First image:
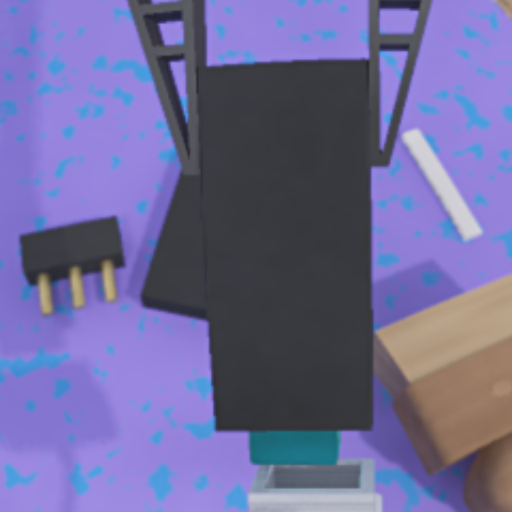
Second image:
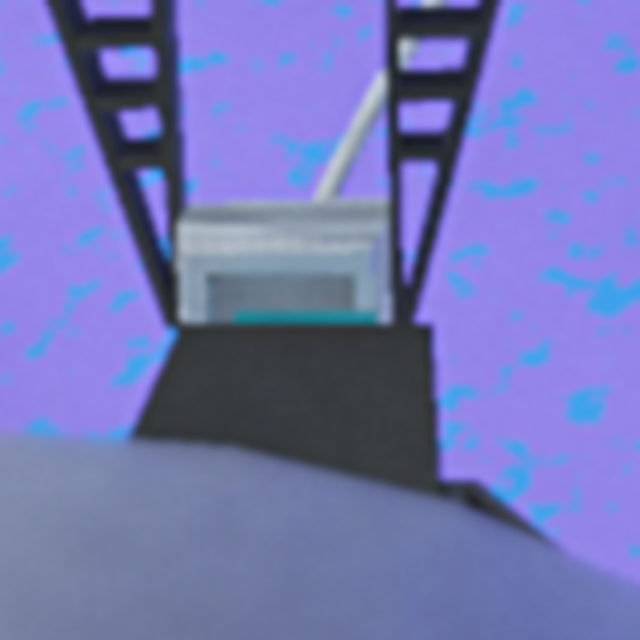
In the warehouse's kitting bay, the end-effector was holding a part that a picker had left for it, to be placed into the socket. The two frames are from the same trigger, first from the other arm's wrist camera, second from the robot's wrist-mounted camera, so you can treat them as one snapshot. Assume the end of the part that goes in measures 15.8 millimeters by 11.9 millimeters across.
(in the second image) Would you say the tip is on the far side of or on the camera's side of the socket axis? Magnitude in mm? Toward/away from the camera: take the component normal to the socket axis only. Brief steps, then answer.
The second image: tip at (309, 358), socket at (280, 328)
The first image: tip at (297, 454), socket at (314, 474)
Let g be the gap along the axis, d the offset away from the second image's camera, and s the offset to the right in the second image
s ≈ 3.9 mm
In the second image it looks 2.6 mm out along the axis: 0.27 g + 0.96 d - 0.03 s = 2.6
In the first image it looks 4.0 mm out along the axis: 0.93 g + 0.34 d + 0.11 s = 4.0
Solving: g = 3.1 mm, d = 2.0 mm
Final answer: far side, 2.0 mm
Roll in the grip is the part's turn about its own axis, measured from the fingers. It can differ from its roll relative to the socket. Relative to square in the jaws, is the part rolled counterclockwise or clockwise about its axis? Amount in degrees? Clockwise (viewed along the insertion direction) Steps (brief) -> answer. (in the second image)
Across its tip, its midline runs from (242, 359) to (375, 358)
Square in the fingers, that would run from (242, 359) to (375, 358)
So it's rolled about 0°
Final answer: 0°
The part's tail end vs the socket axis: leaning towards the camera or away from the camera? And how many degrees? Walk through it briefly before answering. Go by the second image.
If it were straight, the part would be seen about 16° from end-on
It's seen about 16° from end-on
Its tail end leans 16 - 16 = 0°
Final answer: 0°
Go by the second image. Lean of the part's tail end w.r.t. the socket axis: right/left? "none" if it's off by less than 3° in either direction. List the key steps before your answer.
Tip at (309, 358)
30 mm back along its center line: (293, 444)
If it were straight, that would be at (293, 444)
The difference has a component of 0.0 px left
At about 10.29 px/mm, that's 0.0 / 10.29 = 0.0 mm
Its tail end leans asin(0.0 / 30) = 0° that way
Final answer: none
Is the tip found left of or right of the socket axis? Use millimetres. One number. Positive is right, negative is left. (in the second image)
+3.9
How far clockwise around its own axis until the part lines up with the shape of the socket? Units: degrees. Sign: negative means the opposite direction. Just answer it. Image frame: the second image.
-1
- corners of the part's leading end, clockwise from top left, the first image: (261, 444), (339, 444), (335, 464), (252, 464)
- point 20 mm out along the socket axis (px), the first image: (311, 368)
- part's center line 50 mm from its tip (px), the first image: (288, 179)
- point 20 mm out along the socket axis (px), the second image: (267, 378)
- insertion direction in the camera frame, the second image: [0.02, -0.29, 0.96]
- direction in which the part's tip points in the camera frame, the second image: [0.02, -0.29, 0.96]
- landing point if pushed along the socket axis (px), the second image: (310, 351)
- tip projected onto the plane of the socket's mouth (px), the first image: (297, 469)
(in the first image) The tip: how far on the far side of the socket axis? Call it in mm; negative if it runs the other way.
+3.1
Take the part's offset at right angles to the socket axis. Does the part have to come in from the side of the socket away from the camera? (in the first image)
Yes
